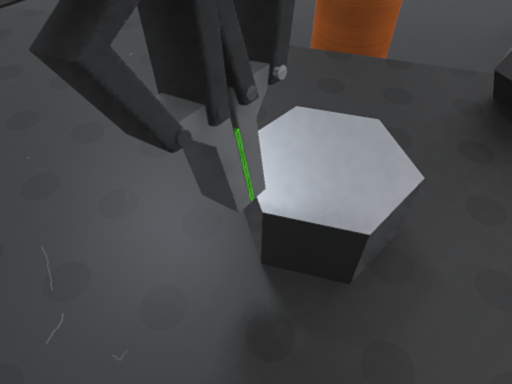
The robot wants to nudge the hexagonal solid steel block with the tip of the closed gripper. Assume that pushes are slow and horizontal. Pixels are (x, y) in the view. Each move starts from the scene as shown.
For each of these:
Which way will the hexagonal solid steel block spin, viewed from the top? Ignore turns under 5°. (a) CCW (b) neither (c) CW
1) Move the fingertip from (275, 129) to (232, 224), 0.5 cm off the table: a
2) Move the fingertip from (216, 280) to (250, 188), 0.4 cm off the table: c
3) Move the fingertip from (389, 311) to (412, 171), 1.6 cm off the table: a
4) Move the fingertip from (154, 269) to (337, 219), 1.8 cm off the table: a
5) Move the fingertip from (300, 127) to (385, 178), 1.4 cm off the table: c
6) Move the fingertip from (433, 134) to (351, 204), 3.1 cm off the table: c
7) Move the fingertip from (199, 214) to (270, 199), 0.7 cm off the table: c
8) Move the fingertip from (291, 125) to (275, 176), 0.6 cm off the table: a
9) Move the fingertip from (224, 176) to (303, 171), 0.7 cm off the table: c
